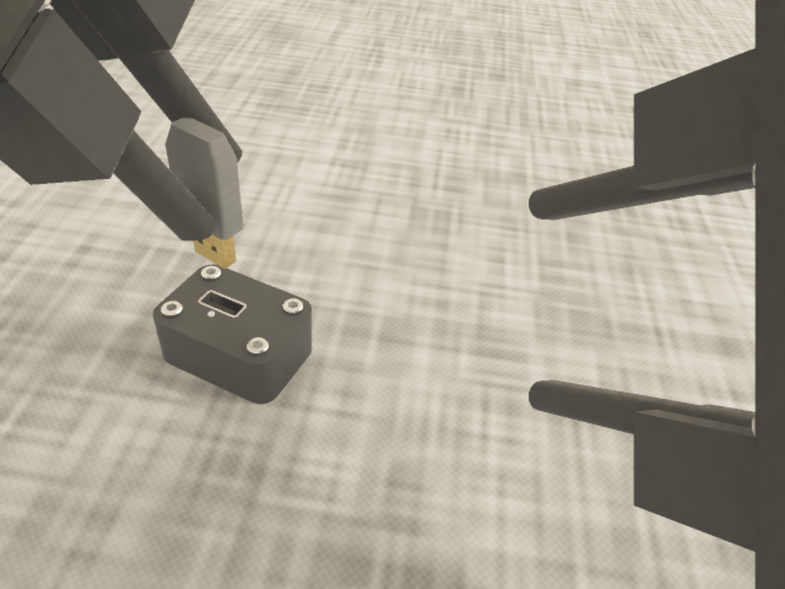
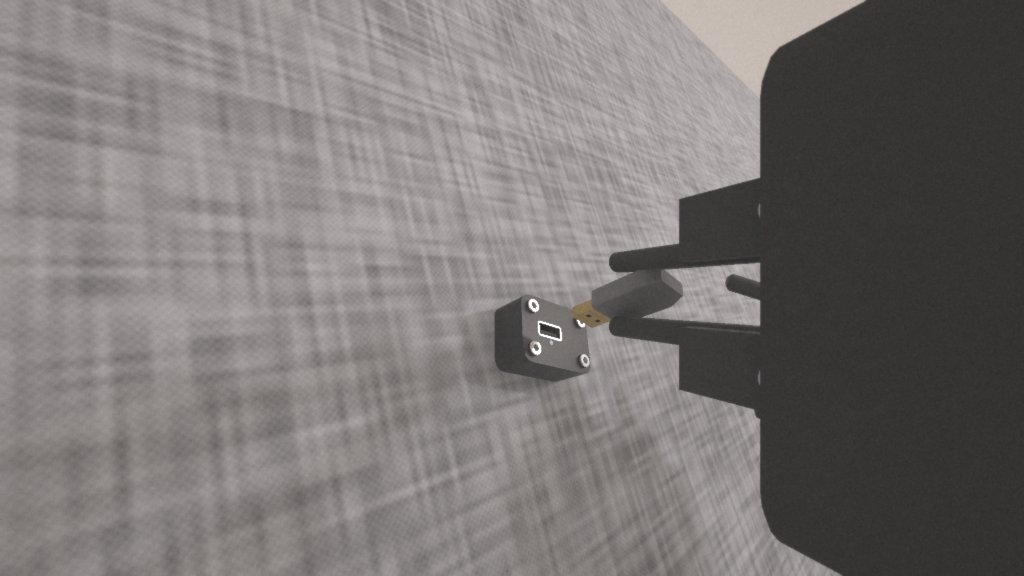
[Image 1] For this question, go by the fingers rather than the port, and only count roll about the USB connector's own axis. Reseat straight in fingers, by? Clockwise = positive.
-26°
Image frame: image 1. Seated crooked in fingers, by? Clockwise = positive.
+26°
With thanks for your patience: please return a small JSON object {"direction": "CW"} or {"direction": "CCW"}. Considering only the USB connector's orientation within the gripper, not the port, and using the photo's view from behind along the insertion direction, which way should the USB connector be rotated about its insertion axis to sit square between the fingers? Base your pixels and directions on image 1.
{"direction": "CCW"}
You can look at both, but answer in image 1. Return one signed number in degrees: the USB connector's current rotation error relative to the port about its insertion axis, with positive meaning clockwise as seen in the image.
9
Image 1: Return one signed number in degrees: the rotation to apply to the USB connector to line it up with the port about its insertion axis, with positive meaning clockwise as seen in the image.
-9
